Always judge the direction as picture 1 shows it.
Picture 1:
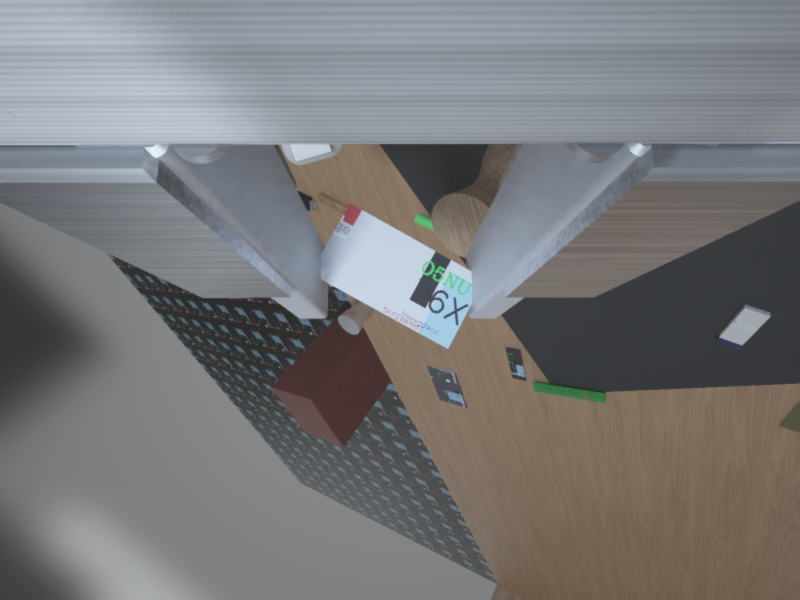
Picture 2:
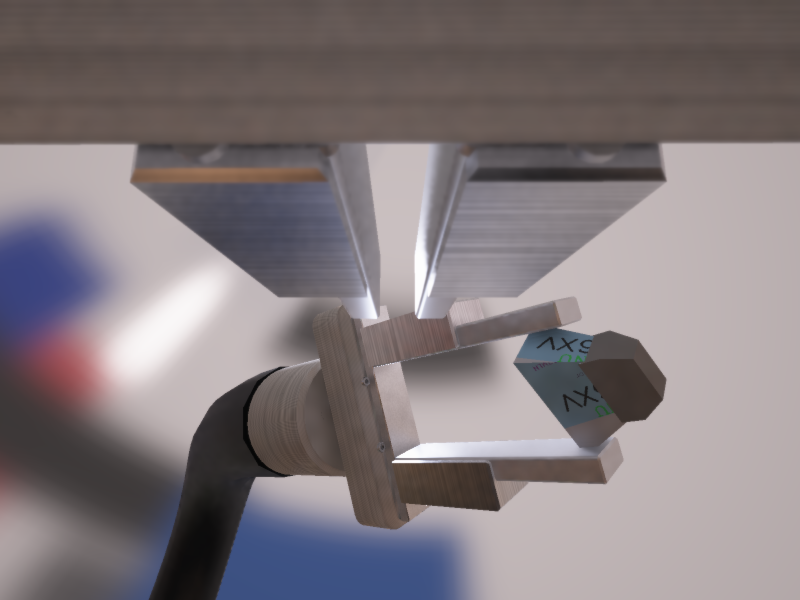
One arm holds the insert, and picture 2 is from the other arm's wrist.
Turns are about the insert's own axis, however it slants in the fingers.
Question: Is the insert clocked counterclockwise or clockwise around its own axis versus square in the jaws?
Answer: Clockwise
